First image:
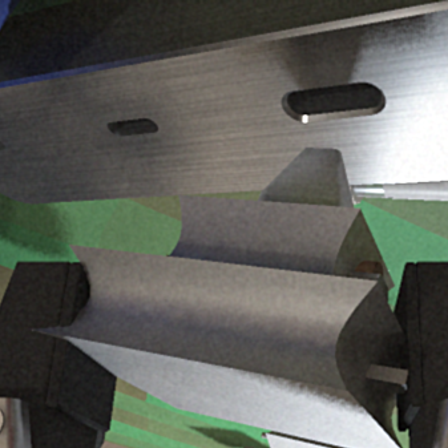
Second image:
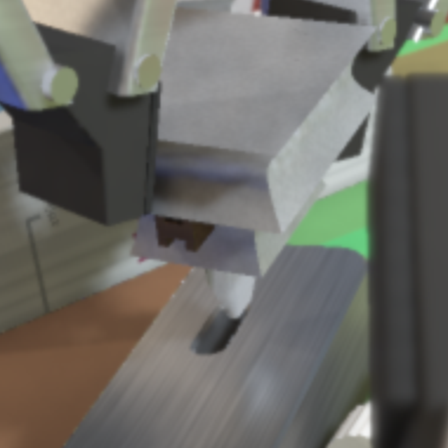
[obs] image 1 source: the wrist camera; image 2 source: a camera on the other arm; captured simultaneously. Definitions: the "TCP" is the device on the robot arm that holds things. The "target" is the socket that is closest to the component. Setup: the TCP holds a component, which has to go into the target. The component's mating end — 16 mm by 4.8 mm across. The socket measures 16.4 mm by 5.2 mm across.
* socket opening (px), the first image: (332, 103)
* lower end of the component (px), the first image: (322, 152)
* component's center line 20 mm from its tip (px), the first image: (286, 258)
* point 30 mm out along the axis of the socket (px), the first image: (281, 259)
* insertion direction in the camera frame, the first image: [0.23, -0.87, 0.43]
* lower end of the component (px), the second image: (239, 307)
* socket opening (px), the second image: (220, 327)
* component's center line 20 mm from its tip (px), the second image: (229, 203)
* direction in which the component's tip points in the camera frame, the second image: [0.05, 0.86, 0.51]
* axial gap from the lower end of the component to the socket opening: 5.5 mm
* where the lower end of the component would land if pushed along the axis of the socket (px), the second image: (243, 335)
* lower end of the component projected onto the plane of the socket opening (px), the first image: (330, 127)

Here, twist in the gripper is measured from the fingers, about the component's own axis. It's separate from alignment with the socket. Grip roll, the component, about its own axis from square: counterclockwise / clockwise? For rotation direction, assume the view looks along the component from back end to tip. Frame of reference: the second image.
counterclockwise

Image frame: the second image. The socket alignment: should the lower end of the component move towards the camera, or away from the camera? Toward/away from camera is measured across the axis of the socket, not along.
away

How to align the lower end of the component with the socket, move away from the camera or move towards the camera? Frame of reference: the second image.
away

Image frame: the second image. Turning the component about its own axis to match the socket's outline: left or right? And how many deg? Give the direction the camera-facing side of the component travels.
4.8° right

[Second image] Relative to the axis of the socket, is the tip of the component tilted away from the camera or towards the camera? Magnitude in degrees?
5.7° away

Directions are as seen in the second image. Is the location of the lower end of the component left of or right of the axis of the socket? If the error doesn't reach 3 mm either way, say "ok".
right

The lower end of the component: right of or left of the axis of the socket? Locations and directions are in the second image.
right

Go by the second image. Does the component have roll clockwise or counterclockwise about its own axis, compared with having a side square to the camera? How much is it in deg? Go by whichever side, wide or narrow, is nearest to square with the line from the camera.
26.0° clockwise
